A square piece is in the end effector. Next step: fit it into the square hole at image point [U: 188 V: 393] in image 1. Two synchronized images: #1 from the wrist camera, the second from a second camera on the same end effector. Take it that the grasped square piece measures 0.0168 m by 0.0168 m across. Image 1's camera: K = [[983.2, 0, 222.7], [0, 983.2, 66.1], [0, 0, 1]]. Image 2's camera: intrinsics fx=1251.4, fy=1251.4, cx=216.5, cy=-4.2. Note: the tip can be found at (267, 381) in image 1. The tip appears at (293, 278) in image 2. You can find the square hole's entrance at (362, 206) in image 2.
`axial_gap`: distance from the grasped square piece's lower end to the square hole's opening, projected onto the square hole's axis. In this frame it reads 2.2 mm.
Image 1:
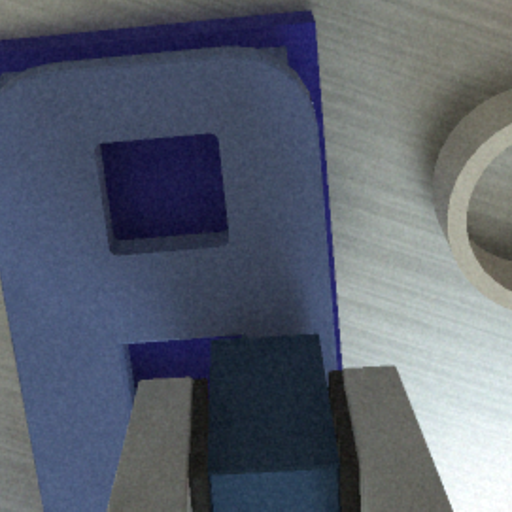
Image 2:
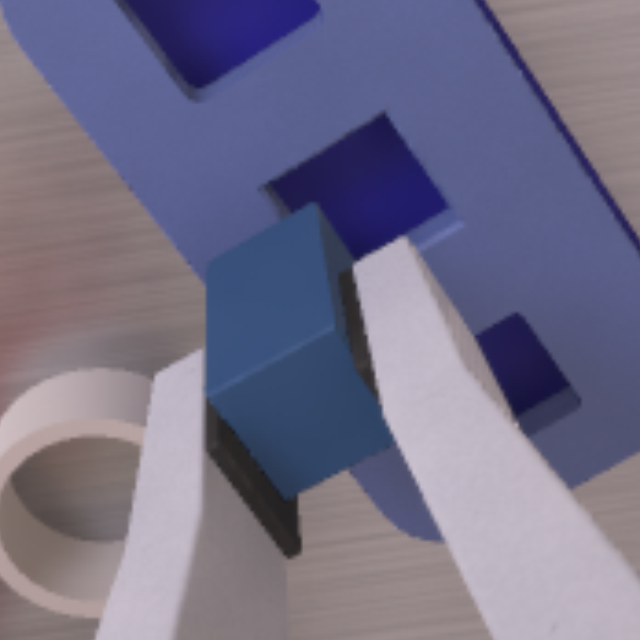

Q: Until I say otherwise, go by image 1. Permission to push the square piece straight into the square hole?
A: Not yet. Shift the square piece 12.6 mm left and 4.0 mm away from the camera. Then slide it straight in.
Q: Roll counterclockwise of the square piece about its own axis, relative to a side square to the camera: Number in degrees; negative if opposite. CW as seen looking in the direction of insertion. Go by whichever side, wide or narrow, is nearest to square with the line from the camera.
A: 0
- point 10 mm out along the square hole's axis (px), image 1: (185, 433)
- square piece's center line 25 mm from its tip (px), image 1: (275, 493)
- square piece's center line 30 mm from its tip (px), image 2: (309, 414)
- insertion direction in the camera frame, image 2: [-0.02, -0.29, 0.96]
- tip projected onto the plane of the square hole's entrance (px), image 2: (292, 269)
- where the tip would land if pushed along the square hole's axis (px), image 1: (267, 373)
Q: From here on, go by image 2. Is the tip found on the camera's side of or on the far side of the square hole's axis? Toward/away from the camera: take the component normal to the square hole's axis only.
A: far side
